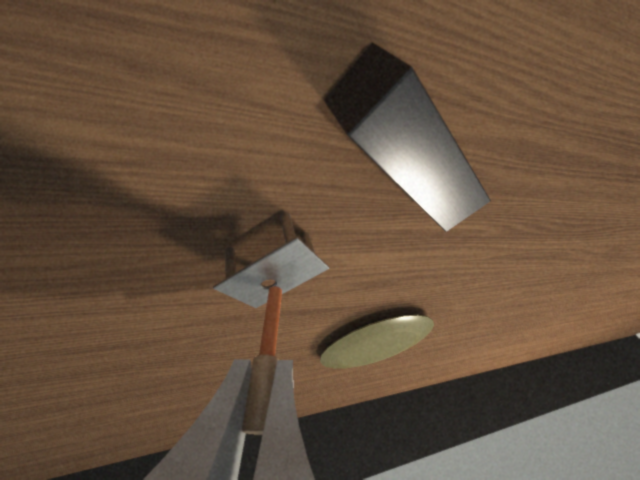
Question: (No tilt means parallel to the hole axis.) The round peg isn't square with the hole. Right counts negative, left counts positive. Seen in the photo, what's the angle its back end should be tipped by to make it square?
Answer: -14°
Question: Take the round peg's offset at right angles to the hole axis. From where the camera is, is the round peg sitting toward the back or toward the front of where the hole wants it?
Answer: back
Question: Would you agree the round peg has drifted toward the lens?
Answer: No
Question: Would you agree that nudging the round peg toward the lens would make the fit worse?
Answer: No
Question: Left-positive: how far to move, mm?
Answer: 3 mm
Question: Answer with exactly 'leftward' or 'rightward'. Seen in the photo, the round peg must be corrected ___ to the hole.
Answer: leftward
